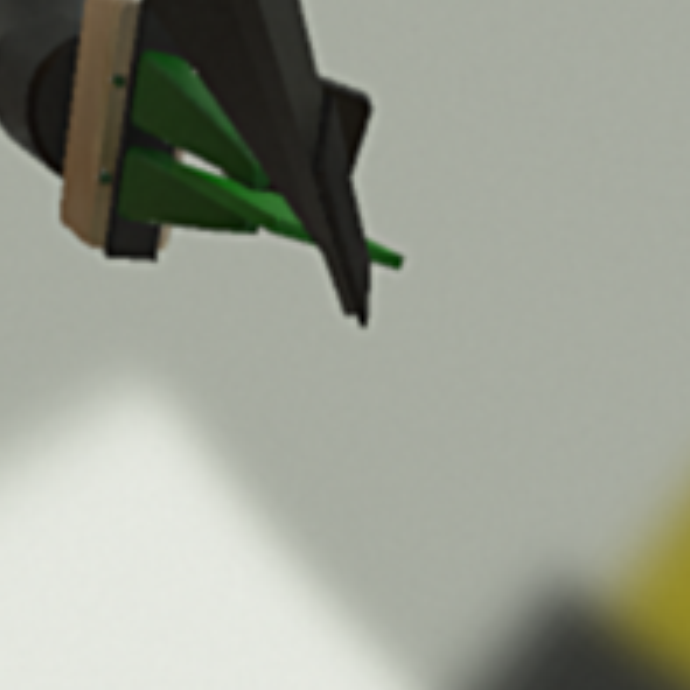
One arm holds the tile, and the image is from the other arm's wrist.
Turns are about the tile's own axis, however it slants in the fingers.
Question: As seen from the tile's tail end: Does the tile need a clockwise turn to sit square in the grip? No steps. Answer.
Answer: yes
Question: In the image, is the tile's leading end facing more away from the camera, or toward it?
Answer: toward
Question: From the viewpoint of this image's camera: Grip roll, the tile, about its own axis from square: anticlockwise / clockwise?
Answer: clockwise
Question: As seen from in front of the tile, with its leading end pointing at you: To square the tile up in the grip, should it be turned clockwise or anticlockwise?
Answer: anticlockwise
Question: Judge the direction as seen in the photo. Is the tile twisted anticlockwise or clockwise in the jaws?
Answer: clockwise
